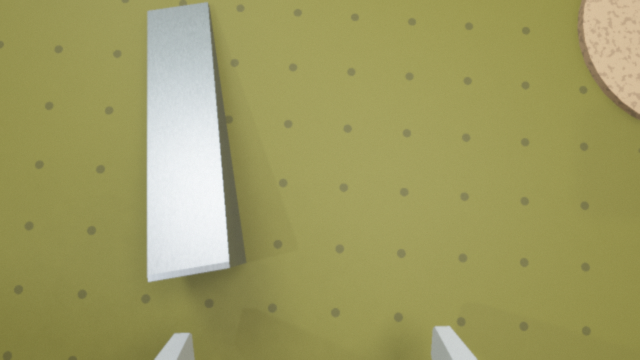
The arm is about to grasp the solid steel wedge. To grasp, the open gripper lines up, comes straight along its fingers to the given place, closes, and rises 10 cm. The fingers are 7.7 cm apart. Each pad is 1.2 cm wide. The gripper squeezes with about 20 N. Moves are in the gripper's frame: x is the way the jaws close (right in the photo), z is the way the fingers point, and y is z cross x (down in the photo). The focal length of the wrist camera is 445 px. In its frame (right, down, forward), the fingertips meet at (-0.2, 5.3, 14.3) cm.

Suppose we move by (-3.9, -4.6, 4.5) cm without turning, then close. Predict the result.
It's held firmly, and lifts cleanly.
